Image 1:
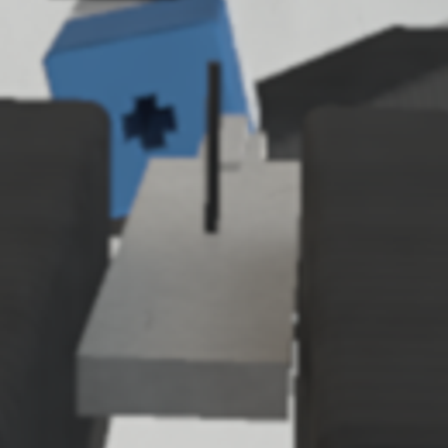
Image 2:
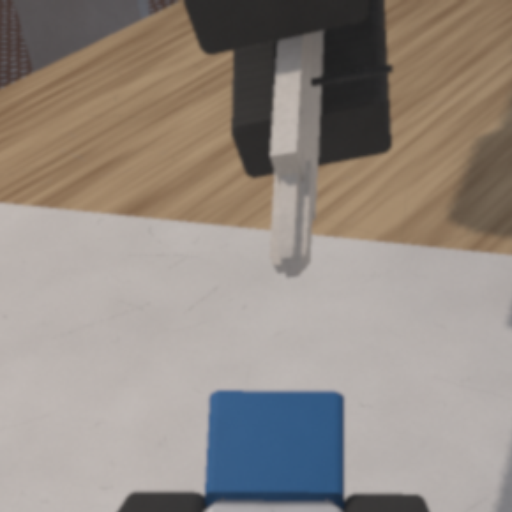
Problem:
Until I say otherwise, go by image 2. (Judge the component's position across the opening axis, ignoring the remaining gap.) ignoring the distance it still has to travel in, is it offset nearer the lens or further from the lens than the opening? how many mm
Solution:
nearer the lens, 8.1 mm
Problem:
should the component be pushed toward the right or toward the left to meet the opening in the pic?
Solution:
toward the left
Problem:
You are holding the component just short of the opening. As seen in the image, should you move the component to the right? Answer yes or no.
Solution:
No
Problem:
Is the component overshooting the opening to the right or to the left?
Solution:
right
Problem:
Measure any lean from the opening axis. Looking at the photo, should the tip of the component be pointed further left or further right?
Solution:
It should be pointed further right.
